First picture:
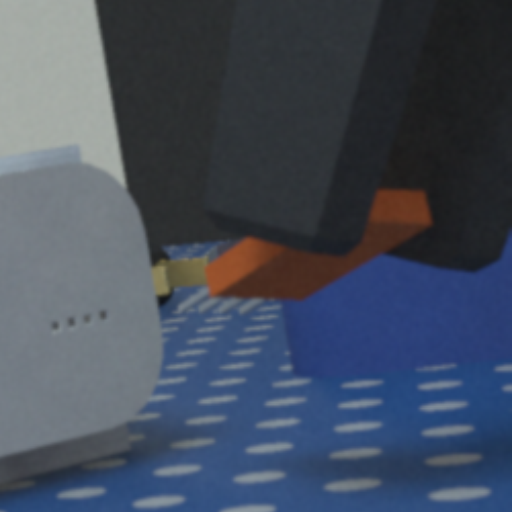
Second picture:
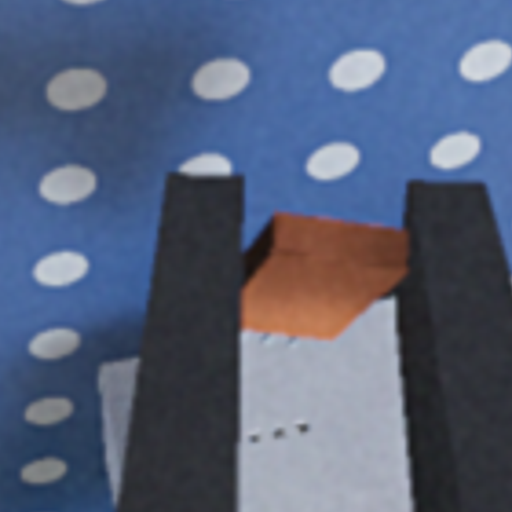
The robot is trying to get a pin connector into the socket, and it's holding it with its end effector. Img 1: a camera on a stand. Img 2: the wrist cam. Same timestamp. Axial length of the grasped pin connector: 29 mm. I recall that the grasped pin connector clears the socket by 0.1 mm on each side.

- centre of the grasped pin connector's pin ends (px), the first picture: (211, 310)
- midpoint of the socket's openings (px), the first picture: (80, 321)
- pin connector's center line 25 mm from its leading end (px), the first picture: (351, 222)
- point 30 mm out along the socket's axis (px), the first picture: (280, 309)
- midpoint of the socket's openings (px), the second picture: (266, 434)
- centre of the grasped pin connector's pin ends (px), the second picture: (253, 338)
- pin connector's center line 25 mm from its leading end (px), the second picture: (327, 257)
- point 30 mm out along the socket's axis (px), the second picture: (279, 263)
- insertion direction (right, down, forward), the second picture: [-0.09, 0.65, 0.75]
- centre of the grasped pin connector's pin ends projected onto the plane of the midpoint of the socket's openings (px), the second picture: (247, 439)
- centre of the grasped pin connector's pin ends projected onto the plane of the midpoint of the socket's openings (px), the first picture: (93, 317)
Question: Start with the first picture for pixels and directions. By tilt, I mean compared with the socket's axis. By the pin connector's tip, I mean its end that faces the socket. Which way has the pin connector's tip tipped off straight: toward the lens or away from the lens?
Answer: Away from the lens, by 11.0°.
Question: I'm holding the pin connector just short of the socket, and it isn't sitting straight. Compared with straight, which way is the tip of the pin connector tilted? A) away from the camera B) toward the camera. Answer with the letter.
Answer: A
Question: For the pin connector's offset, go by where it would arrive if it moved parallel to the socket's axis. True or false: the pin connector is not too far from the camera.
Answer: False
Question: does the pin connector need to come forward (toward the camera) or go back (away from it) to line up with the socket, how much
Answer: forward, 2.1 mm
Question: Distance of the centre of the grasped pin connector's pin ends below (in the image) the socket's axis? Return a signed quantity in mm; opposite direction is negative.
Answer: -0.4
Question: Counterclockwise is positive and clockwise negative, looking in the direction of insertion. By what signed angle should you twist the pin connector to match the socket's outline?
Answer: +13.9°
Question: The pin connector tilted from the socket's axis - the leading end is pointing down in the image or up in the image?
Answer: down
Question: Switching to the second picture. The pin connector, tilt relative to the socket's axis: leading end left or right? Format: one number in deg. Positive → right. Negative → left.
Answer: -13.3
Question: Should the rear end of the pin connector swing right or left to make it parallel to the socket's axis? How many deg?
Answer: left, 13.3°
